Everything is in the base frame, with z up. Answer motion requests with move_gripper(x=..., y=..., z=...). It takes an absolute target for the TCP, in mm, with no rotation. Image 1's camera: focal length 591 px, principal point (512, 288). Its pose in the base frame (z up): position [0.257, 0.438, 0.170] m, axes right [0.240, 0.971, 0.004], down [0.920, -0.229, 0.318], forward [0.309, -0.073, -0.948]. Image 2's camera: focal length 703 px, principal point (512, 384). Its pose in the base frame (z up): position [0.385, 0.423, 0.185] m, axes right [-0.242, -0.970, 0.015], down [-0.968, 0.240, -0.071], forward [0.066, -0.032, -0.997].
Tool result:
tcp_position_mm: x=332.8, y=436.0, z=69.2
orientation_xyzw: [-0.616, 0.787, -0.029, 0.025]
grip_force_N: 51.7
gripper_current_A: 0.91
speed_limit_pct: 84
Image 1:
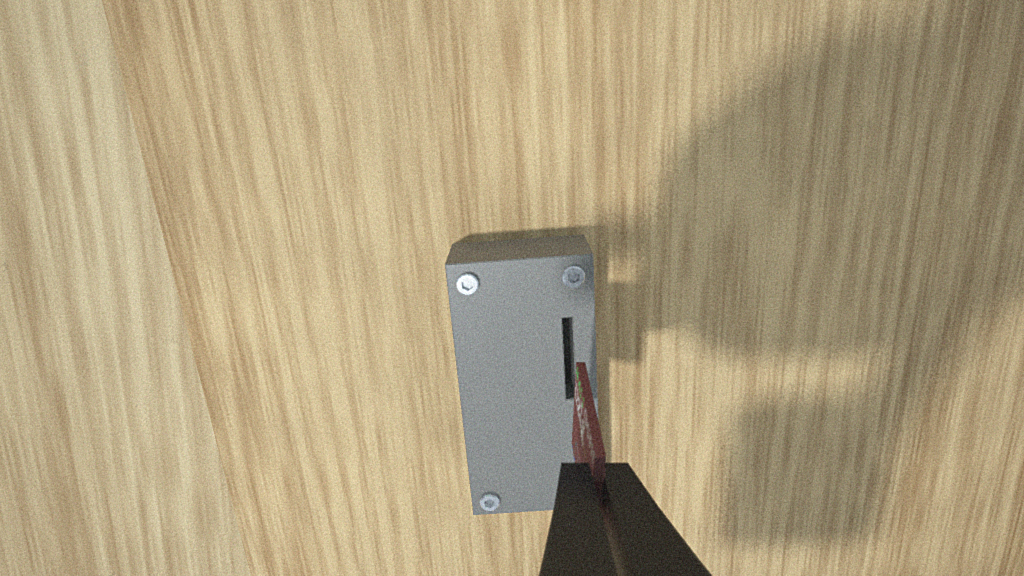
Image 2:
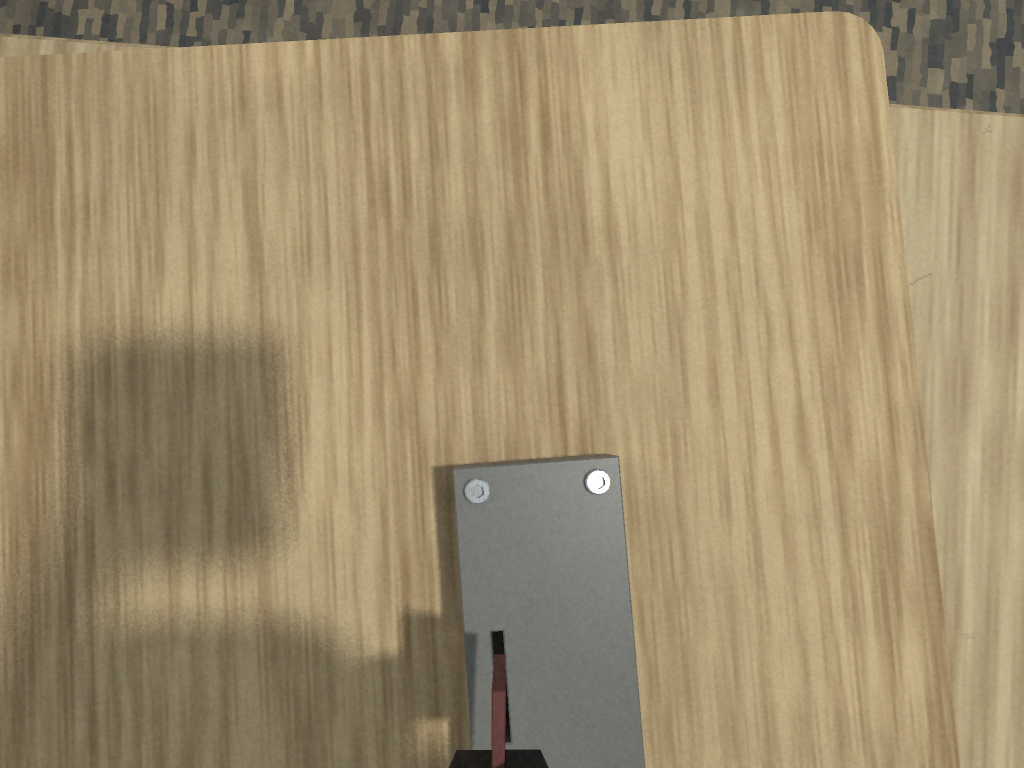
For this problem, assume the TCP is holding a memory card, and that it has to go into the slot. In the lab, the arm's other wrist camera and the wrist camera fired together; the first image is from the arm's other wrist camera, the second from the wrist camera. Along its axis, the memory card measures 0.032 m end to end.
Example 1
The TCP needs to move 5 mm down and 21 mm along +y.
move_gripper(x=332.8, y=457.0, z=64.2)
